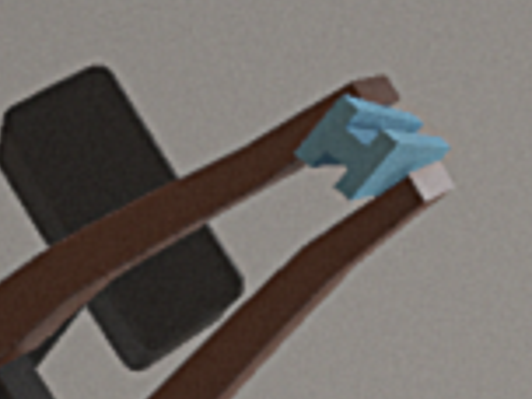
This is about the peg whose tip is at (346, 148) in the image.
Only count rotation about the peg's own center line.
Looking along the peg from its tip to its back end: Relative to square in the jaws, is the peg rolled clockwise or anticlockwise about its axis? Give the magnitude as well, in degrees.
anticlockwise, 17 deg
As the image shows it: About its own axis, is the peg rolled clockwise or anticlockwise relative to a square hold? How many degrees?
anticlockwise, 17 deg
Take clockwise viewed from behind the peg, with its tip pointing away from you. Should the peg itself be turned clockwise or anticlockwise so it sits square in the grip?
anticlockwise
